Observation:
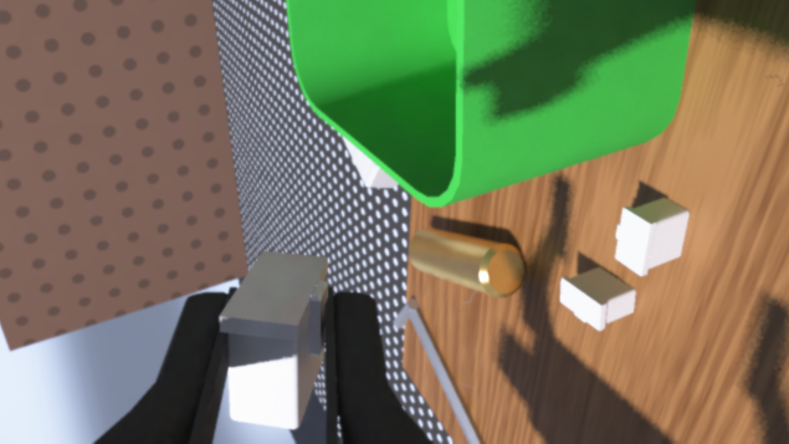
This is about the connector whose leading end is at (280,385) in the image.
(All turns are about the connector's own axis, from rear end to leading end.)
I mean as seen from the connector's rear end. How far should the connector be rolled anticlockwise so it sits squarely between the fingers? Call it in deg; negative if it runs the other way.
12

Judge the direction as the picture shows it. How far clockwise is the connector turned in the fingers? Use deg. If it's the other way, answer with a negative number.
12
